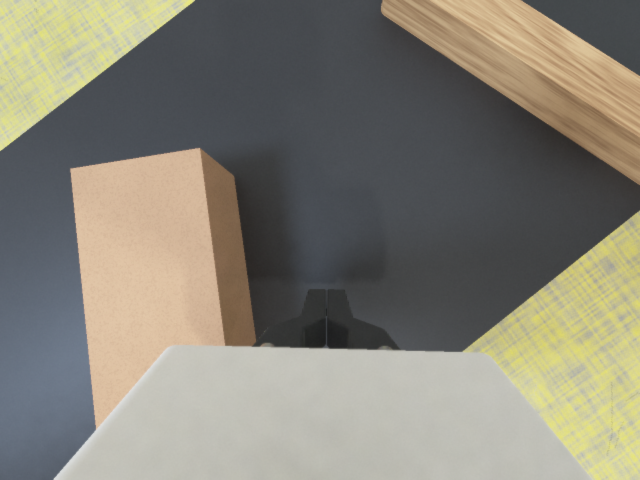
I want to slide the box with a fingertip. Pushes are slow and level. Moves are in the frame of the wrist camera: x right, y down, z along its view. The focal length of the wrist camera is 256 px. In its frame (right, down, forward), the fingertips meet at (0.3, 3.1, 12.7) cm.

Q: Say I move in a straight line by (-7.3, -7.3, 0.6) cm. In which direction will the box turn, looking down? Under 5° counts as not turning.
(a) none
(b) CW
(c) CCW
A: c

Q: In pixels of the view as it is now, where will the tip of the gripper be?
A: (185, 158)
